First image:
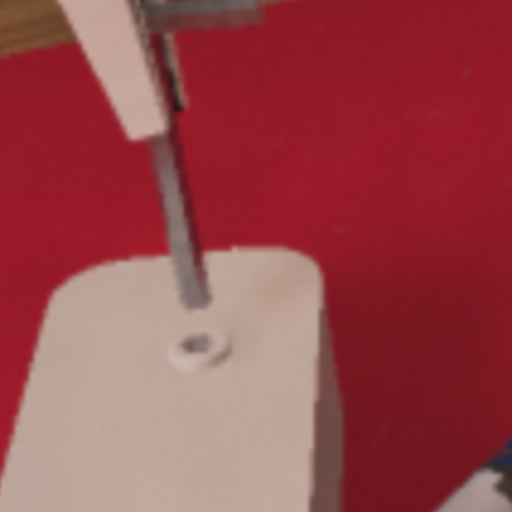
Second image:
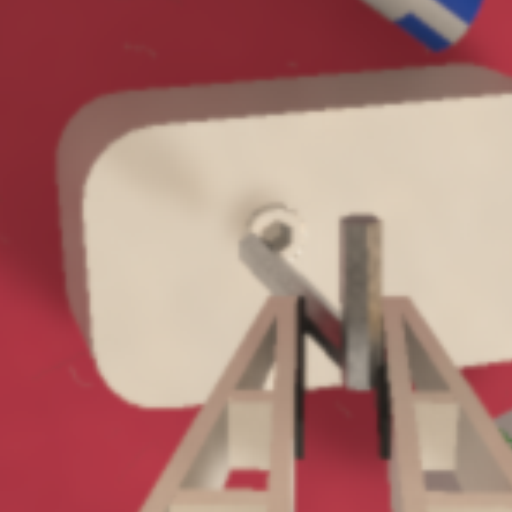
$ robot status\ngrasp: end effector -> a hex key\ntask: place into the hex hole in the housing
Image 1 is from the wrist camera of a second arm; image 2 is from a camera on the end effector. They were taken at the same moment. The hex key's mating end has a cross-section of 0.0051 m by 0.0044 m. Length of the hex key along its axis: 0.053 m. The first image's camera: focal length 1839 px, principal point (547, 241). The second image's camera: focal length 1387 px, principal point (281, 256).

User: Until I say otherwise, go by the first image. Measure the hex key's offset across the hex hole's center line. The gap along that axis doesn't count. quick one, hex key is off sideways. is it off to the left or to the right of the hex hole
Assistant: to the right
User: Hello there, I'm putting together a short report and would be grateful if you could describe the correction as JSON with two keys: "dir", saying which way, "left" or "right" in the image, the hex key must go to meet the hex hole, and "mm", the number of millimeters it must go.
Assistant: {"dir": "left", "mm": 1.0}
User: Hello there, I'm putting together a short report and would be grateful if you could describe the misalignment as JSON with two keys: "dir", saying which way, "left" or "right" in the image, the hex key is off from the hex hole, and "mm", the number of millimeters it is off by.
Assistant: {"dir": "right", "mm": 1.0}
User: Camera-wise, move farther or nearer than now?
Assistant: Nearer
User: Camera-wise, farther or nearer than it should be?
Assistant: Farther
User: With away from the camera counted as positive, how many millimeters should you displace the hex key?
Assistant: -5.1 mm
